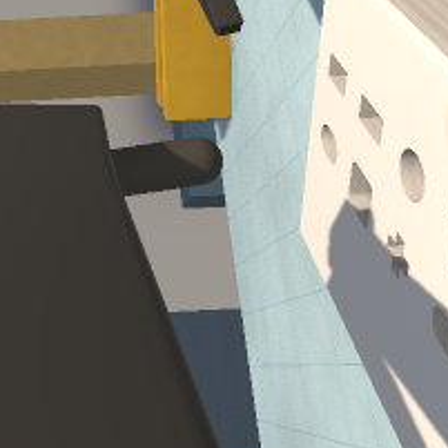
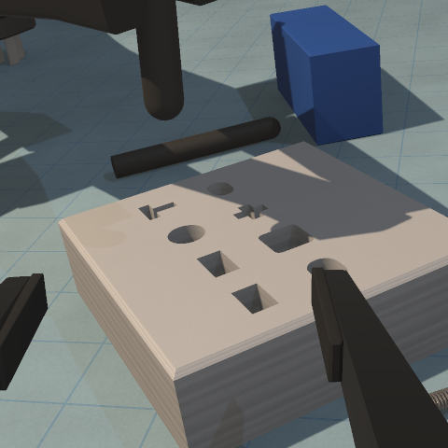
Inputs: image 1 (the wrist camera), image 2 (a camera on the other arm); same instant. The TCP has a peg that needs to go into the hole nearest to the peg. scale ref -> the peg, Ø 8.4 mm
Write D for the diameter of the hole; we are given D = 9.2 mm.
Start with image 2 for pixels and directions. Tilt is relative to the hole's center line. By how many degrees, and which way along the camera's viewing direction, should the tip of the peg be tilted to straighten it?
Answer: 3.0° away from the camera
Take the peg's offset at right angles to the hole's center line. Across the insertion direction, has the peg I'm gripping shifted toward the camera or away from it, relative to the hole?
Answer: It has shifted toward the camera.
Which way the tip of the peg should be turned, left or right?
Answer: It should be turned to the right.
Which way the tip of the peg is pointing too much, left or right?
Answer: It points too much to the left.
